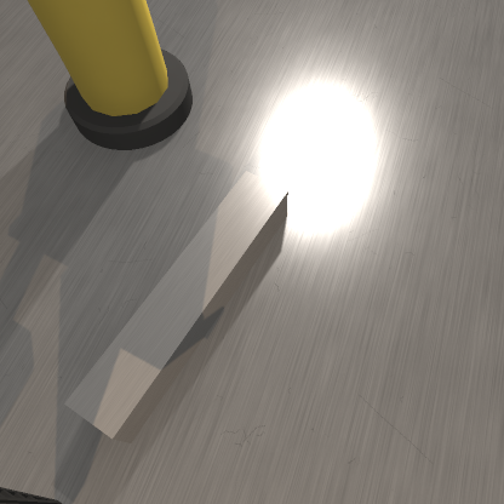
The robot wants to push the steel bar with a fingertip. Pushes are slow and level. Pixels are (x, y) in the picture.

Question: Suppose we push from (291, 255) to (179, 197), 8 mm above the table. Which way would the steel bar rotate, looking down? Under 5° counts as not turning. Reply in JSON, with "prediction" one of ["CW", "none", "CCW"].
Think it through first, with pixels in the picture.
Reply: In the picture, it goes mostly left.
The center of mass is at (193, 294). Projected to the push's height, it's at (195, 298).
The push's line passes above the center of mass.
Pushing left, above the center of mass, turns it counterclockwise.
Answer: {"prediction": "CCW"}
